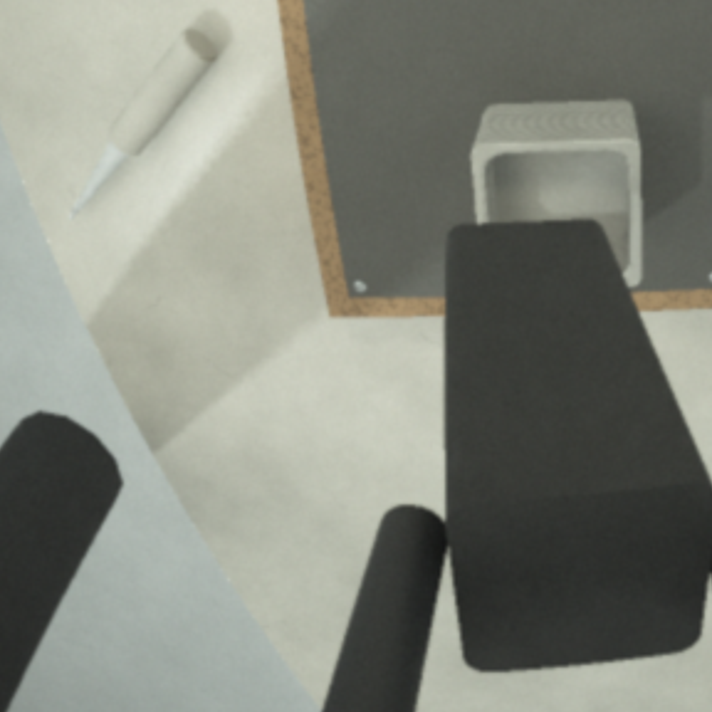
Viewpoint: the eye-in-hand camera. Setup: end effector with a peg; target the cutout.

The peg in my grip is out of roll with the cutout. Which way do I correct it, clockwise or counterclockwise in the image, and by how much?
Counterclockwise, by 3°.

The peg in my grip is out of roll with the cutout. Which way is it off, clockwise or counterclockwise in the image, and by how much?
Clockwise, by 3°.

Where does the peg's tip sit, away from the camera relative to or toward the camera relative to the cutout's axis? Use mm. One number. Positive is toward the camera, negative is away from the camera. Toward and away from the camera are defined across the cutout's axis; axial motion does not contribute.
+2.5

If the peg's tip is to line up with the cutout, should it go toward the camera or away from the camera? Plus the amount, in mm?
2.5 mm away

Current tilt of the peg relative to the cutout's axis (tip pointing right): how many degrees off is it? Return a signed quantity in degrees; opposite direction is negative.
-8

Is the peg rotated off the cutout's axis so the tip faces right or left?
left

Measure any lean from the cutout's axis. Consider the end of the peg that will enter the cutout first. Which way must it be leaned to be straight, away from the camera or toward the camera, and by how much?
Toward the camera, 5°

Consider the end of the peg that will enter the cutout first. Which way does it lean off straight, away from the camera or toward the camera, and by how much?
Away from the camera, 5°
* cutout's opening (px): (558, 219)
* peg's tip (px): (526, 293)
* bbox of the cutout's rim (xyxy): [481, 150, 631, 282]
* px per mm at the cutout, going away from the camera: 3.1
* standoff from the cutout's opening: 45.7 mm
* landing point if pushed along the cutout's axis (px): (535, 209)
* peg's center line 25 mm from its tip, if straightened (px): (520, 354)
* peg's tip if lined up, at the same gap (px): (554, 304)
